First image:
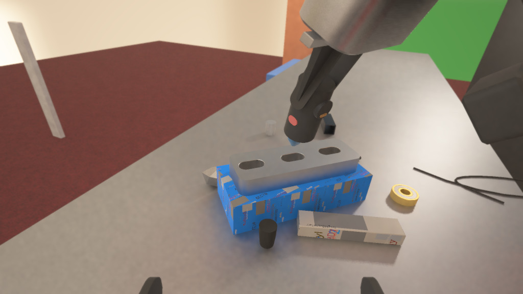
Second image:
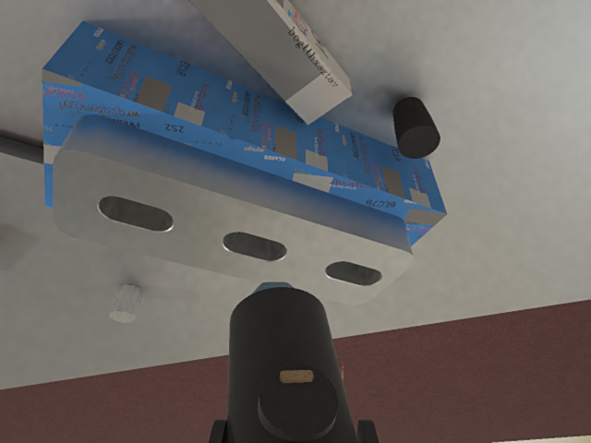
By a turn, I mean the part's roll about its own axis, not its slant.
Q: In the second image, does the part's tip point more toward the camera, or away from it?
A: Away
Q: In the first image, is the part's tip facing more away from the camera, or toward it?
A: Away
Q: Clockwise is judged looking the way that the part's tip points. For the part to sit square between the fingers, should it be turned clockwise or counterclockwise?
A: Counterclockwise
